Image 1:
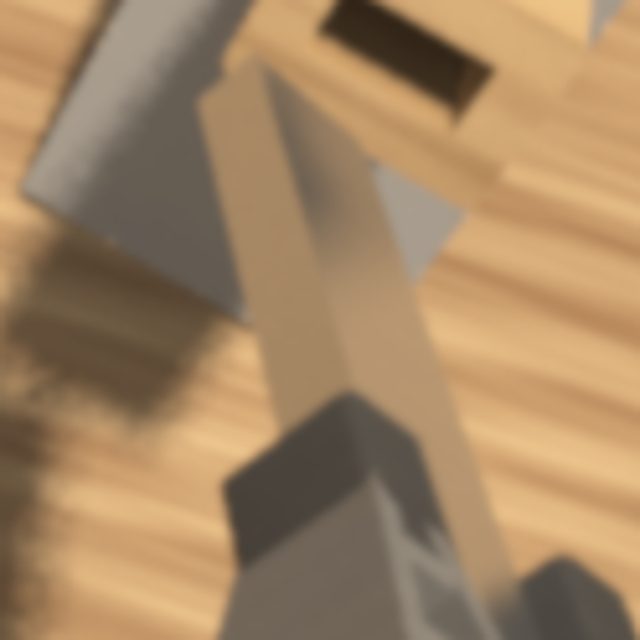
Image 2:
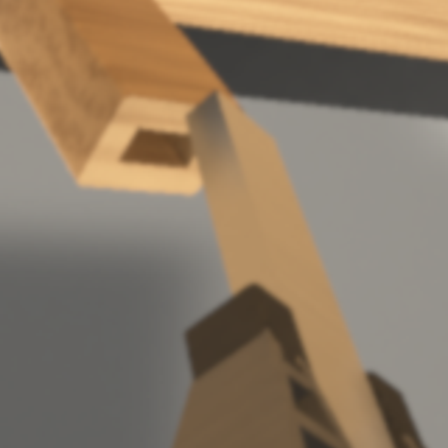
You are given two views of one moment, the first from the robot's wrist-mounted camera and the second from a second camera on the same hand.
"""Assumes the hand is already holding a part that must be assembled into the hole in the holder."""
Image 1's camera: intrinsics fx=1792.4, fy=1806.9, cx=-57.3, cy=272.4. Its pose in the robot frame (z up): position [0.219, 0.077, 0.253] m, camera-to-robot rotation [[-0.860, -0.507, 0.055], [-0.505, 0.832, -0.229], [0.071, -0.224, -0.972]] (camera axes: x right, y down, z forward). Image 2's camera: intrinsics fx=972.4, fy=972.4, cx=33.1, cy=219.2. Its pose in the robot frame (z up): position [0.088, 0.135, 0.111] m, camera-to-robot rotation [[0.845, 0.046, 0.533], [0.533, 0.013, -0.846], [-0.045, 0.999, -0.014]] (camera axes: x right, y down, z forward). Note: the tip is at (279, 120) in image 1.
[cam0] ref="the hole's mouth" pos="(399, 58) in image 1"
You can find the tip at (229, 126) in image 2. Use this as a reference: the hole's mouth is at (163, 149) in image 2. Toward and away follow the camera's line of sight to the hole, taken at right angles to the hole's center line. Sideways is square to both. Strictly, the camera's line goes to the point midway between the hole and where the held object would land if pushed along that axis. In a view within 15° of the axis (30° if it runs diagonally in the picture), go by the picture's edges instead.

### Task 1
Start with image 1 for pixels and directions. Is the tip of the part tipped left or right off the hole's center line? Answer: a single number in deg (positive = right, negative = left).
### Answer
-21.3

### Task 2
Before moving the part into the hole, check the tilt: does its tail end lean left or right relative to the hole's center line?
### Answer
right

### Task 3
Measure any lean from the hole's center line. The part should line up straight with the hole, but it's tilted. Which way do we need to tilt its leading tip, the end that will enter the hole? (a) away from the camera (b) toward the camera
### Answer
a

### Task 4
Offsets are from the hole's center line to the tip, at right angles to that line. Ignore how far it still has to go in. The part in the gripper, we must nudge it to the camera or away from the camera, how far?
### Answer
To the camera, 8.0 mm.

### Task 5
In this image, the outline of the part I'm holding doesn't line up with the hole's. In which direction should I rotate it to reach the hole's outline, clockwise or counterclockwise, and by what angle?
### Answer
Counterclockwise, 18.8°.

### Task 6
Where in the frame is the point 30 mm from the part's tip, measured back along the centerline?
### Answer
(340, 321)

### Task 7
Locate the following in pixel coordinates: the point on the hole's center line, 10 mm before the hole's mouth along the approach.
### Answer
(386, 98)

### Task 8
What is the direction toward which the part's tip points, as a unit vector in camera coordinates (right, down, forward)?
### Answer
[-0.02, -0.62, 0.79]

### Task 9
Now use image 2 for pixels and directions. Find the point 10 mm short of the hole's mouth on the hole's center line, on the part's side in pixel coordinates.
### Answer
(188, 186)

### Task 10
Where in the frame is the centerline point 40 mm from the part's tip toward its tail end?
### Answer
(279, 277)

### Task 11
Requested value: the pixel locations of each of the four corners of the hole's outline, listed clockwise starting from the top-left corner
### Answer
(137, 127), (208, 136), (186, 169), (117, 162)

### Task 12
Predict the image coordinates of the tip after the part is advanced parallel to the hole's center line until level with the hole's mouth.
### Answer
(217, 111)

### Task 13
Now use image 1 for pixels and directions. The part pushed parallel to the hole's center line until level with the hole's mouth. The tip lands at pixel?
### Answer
(287, 103)

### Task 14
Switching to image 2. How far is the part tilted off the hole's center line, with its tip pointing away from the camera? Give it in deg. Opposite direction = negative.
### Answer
+18.8

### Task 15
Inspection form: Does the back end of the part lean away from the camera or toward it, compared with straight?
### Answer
The back end leans 18.8° toward the camera.

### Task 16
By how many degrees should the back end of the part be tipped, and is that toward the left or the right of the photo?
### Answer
11.5°, toward the right.
